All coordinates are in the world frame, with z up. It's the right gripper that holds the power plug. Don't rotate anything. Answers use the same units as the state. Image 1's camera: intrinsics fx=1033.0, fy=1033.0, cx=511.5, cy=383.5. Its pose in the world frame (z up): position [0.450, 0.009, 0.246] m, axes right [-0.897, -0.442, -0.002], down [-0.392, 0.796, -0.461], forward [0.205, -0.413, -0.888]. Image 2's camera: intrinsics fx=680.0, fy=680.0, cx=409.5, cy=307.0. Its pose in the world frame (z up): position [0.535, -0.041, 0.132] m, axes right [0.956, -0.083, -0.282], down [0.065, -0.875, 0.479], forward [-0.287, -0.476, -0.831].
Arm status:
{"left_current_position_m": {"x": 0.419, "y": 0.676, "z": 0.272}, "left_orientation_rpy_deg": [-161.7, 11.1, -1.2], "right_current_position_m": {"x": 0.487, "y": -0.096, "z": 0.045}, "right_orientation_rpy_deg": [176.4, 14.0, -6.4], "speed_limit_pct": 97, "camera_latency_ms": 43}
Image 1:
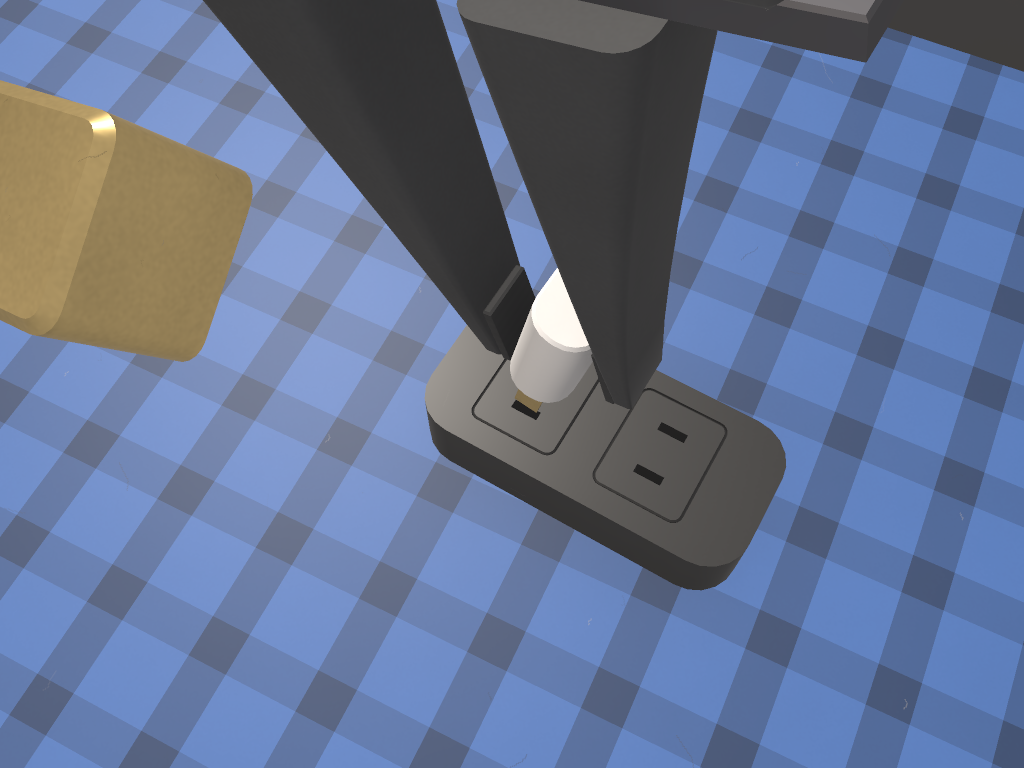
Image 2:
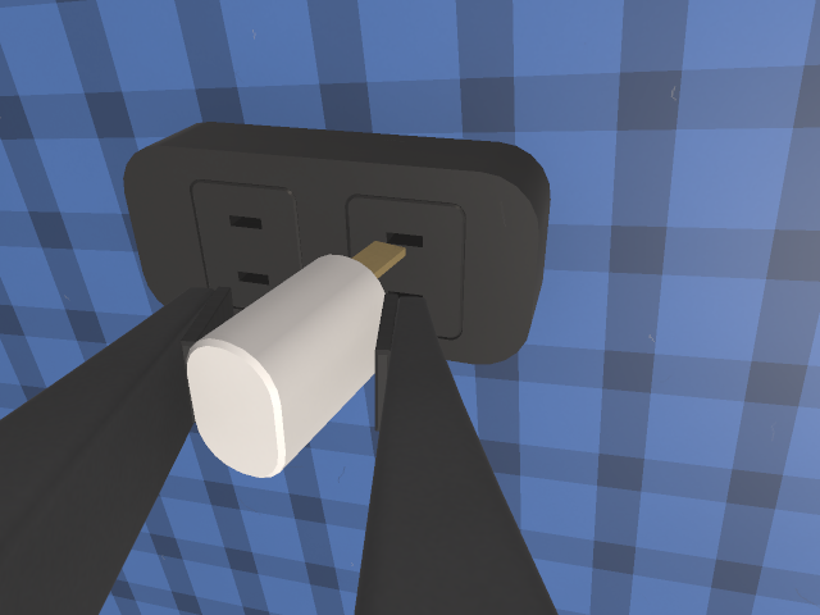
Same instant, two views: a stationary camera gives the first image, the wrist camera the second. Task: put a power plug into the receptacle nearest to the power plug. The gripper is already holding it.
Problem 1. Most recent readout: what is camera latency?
43 ms

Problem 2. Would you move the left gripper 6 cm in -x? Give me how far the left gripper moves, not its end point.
{"x": -0.060, "y": 0.000, "z": 0.000}
